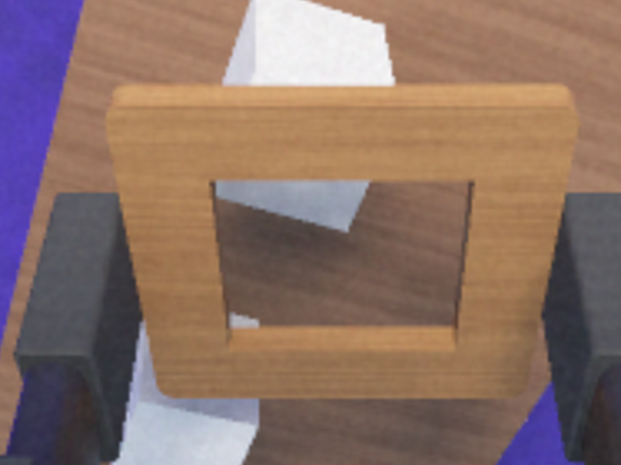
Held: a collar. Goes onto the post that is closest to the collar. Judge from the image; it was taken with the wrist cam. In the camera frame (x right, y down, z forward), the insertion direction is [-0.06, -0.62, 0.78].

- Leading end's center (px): (342, 248)
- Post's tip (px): (303, 156)
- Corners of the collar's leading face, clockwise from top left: (107, 82), (577, 82), (521, 375), (162, 375)
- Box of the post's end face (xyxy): [211, 72, 400, 231]
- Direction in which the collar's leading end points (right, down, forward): [0.00, -0.73, 0.69]
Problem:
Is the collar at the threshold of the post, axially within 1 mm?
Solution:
No
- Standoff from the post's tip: 12 mm
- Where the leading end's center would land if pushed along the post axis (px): (336, 194)
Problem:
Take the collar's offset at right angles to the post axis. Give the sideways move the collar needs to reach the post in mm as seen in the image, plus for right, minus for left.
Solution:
-4 mm
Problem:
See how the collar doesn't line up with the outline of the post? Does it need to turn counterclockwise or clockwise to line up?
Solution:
clockwise
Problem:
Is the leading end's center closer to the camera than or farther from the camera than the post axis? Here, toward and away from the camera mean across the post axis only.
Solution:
Farther
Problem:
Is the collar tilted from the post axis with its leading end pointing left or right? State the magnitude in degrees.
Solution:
4° right
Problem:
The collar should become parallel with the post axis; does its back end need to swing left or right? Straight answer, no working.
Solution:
Right
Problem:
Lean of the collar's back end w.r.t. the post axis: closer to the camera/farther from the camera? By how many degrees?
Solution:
8° farther
